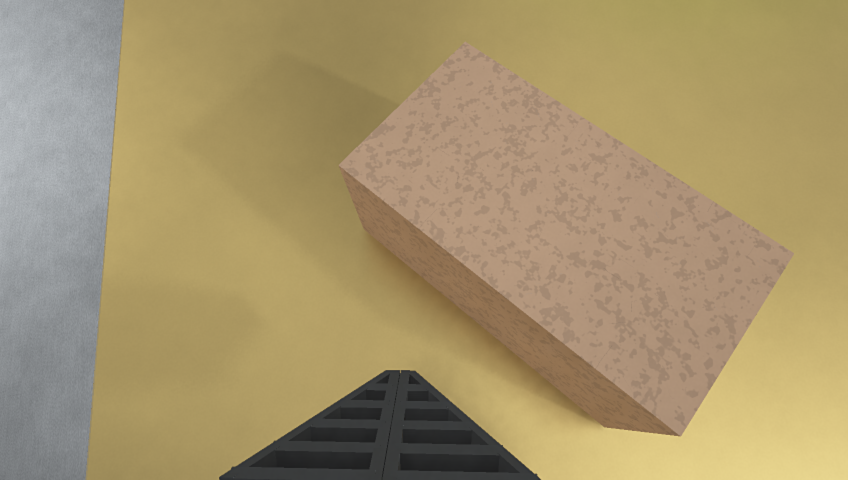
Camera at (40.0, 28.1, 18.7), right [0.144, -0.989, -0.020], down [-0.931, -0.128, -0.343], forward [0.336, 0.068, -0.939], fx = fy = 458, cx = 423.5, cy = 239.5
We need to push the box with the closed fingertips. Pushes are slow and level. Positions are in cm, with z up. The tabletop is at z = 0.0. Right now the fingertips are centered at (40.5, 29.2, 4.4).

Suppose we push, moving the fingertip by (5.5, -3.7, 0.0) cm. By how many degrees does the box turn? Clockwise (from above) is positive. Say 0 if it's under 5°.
0

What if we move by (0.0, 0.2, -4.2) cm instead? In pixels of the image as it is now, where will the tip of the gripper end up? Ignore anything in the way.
(403, 388)

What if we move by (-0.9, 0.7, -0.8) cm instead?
(375, 410)

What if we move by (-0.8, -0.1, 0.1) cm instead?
(400, 412)

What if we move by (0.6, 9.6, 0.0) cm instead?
(105, 320)
